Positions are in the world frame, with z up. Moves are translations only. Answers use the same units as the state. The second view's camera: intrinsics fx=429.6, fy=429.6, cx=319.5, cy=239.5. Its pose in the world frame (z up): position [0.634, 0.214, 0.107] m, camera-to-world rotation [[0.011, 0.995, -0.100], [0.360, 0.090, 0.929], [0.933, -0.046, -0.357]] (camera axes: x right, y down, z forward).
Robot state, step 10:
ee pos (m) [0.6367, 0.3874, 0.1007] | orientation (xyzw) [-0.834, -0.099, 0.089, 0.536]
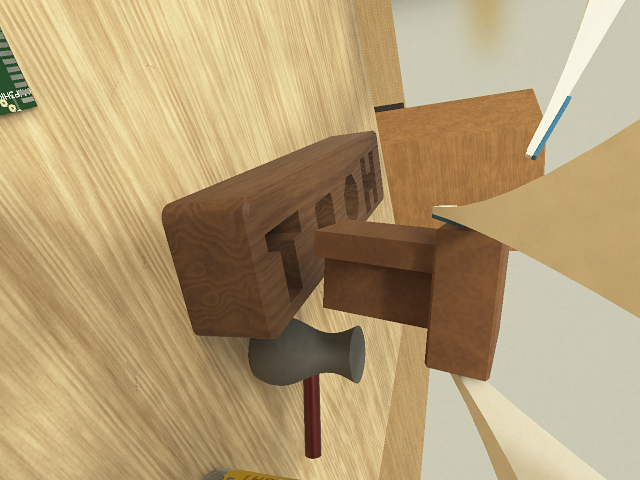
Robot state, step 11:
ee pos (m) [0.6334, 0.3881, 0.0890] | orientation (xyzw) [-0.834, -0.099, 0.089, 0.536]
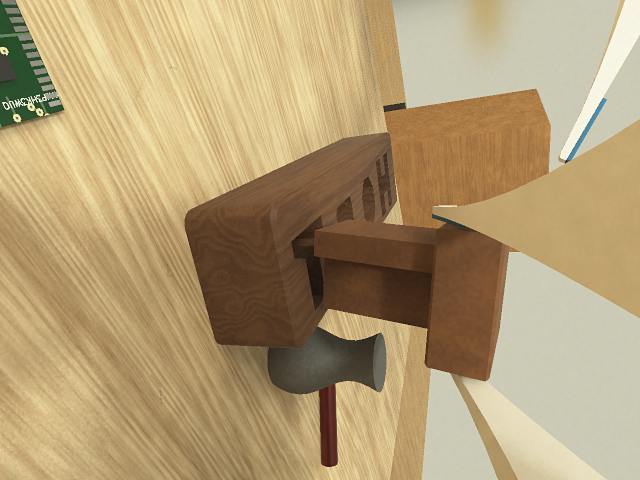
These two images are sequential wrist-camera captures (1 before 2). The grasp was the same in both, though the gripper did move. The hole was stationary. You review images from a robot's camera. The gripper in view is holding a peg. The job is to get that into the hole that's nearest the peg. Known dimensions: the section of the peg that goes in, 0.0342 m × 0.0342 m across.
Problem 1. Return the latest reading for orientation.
[-0.834, -0.099, 0.089, 0.536]
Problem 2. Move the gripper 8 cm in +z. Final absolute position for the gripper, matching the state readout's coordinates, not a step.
[0.6334, 0.3881, 0.1690]
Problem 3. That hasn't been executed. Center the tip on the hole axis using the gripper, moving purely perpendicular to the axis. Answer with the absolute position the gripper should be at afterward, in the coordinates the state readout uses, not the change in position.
[0.6341, 0.3861, 0.0890]
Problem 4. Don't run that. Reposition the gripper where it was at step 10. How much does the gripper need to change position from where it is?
[0.0033, -0.0007, 0.0117]
